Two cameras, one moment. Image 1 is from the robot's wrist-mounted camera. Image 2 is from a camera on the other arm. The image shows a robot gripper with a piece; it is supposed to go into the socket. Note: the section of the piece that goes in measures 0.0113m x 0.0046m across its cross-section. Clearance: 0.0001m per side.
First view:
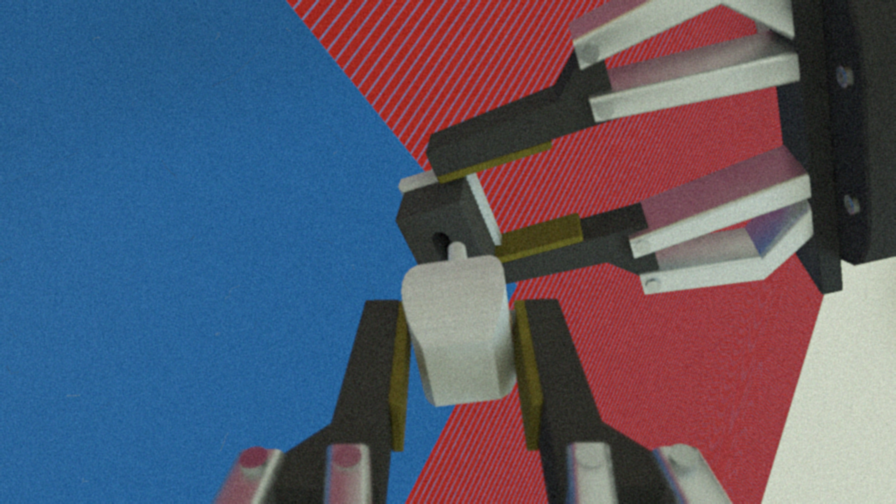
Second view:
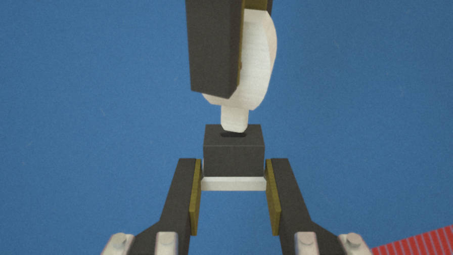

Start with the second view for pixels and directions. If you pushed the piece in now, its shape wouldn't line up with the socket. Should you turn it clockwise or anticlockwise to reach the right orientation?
Turn it anticlockwise.

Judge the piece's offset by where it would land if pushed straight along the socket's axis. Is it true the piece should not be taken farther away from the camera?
No

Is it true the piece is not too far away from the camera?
Yes

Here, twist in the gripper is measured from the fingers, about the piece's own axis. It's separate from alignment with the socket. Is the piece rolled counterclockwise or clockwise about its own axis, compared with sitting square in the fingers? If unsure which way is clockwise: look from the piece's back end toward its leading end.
counterclockwise

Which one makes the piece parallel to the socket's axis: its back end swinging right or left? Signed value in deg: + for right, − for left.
-2.2

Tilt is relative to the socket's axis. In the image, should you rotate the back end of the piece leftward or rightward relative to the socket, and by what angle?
Leftward, 2.2°

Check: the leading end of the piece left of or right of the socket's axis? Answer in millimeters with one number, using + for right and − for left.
0.1

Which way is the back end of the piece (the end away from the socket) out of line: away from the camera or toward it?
Toward it

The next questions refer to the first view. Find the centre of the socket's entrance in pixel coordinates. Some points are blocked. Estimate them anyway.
(444, 249)

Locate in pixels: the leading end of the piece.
(458, 256)

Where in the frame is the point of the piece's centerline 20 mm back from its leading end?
(460, 298)

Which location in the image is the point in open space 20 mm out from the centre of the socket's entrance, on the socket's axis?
(436, 293)

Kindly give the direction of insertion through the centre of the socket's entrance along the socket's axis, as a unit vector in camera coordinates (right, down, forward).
[0.10, -0.57, 0.81]

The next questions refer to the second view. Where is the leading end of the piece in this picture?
(233, 129)

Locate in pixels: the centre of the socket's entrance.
(233, 134)

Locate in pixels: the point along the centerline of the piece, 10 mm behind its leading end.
(234, 109)

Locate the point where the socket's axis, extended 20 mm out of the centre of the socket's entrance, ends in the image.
(234, 92)

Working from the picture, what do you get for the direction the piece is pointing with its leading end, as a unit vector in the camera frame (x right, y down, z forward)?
[-0.03, 0.81, 0.59]

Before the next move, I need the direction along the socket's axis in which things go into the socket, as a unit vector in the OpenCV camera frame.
[0.00, 0.88, 0.48]

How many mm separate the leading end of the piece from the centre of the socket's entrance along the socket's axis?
5.2 mm

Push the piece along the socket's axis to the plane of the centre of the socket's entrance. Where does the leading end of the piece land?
(233, 139)

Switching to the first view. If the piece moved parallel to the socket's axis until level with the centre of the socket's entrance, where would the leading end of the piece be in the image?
(460, 245)
